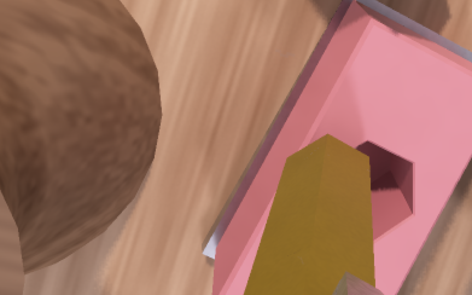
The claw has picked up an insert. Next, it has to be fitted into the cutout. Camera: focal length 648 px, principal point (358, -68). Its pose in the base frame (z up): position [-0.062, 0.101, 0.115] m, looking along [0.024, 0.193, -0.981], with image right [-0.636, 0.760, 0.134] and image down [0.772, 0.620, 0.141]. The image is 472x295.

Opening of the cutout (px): (368, 193)
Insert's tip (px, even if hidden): (328, 179)
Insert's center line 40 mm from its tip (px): (315, 288)
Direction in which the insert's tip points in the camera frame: [0.00, 0.00, 1.00]
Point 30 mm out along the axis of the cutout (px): (402, 280)
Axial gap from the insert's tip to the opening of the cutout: 1.8 mm
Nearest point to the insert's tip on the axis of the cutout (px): (369, 197)
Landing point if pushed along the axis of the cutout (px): (327, 175)
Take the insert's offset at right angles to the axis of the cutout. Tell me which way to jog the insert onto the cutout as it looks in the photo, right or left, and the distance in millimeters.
Right, 6.7 millimeters
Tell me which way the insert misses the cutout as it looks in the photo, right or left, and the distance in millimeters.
Left, 6.7 millimeters
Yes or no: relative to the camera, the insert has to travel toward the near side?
No
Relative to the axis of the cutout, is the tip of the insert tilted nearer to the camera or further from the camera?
Further
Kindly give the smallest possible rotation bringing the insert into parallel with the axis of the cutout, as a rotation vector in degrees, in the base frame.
[-10, -3, -1]
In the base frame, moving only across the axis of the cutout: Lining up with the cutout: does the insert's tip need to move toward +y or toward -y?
+y
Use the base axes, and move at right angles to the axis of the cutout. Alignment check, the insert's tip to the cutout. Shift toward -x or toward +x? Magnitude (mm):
-x, 1.9 mm
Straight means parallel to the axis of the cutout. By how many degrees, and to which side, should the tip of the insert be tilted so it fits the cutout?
8° to the left
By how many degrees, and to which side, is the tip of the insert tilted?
8° to the right
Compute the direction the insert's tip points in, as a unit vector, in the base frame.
[0.02, 0.19, -0.98]
